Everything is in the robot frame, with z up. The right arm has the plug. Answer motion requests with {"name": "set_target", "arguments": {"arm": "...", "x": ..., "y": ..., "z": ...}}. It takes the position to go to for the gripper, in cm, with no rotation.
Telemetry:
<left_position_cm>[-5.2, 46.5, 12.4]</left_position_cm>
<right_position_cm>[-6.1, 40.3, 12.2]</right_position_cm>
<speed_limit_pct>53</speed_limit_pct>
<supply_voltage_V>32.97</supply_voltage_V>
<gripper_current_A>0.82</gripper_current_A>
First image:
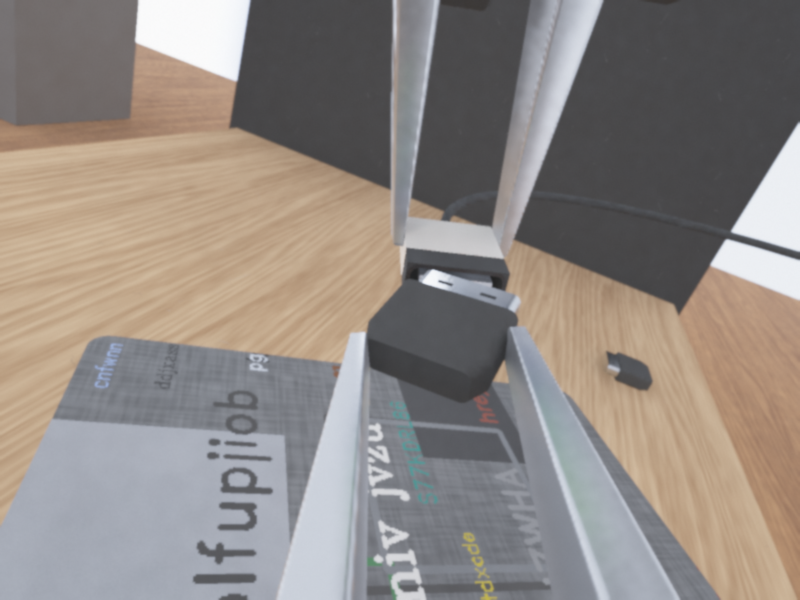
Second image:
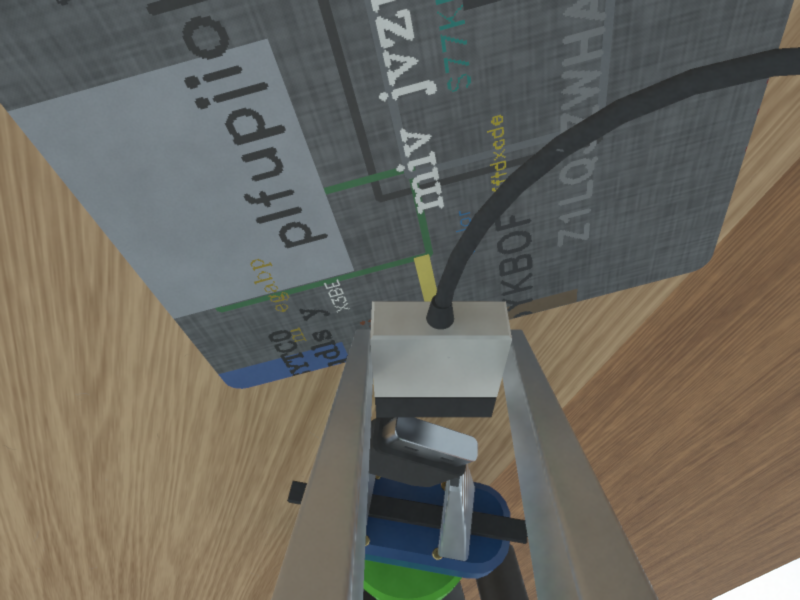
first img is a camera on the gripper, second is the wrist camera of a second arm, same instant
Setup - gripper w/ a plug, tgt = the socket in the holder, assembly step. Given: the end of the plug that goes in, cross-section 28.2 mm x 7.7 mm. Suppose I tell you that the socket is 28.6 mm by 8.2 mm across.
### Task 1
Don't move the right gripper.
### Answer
{"name": "set_target", "arguments": {"arm": "right", "x": -6.1, "y": 40.3, "z": 12.2}}
